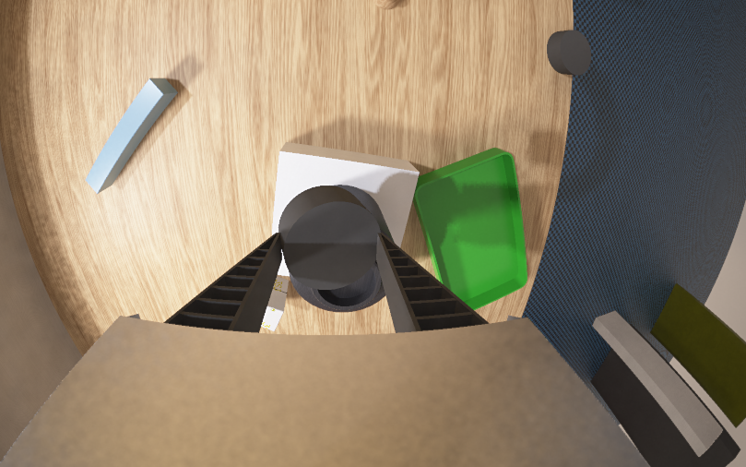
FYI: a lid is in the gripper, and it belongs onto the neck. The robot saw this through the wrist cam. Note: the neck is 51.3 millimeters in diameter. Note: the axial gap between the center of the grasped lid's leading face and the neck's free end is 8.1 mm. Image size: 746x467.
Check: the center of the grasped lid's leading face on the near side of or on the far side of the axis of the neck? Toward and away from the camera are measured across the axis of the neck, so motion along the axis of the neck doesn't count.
near side

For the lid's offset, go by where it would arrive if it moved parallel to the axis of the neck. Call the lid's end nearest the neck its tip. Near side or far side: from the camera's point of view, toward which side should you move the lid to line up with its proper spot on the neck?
Far side

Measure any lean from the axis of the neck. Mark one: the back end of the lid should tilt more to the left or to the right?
left

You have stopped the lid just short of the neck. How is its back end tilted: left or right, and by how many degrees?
Right, 14°

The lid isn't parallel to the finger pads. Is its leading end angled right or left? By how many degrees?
16° left

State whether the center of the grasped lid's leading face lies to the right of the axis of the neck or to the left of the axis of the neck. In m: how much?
0.0127 m left

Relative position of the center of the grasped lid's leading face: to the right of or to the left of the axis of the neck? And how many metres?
0.0127 m left
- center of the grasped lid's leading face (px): (322, 227)
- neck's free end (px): (346, 283)
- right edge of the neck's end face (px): (381, 280)
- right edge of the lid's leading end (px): (365, 220)
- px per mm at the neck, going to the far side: 1.1
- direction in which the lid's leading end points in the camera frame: [-0.32, -0.36, 0.88]
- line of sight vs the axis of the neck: 36°
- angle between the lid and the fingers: 17°
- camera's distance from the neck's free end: 22.4 cm
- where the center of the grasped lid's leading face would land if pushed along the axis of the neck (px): (322, 222)
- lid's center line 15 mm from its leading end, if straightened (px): (322, 239)
